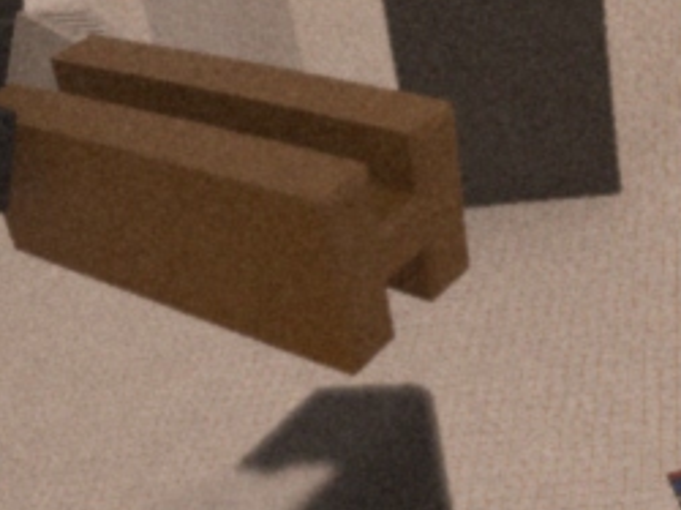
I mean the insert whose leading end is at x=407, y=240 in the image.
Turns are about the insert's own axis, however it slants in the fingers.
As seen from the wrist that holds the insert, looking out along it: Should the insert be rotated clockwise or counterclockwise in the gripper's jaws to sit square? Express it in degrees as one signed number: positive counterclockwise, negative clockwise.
23
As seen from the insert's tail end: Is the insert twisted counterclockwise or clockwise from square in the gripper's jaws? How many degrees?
23° clockwise
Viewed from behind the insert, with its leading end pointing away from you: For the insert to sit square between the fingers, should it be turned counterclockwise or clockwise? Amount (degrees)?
23° counterclockwise
